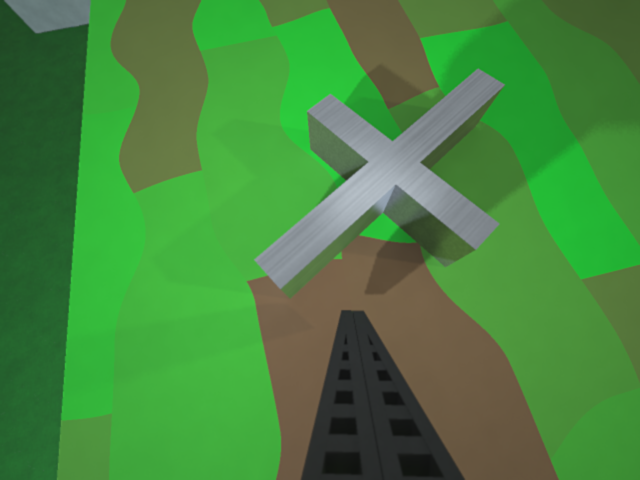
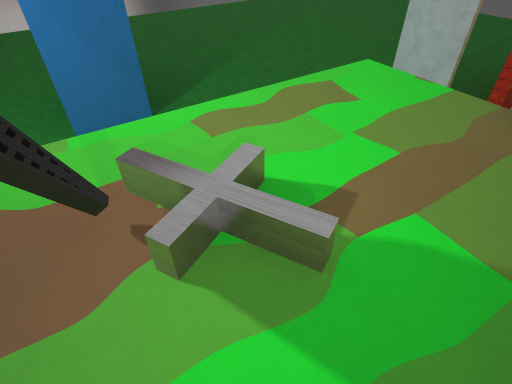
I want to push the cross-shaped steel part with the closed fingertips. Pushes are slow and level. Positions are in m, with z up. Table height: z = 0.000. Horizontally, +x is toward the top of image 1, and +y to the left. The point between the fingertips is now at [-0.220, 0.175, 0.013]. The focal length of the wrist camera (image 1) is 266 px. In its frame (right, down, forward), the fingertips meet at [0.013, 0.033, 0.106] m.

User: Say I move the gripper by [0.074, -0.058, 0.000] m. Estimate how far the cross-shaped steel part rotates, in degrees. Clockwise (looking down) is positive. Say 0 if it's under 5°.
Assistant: -41

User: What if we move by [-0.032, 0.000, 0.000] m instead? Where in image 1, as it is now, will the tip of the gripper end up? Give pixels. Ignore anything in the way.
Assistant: [355, 415]

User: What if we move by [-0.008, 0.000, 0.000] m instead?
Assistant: [352, 344]
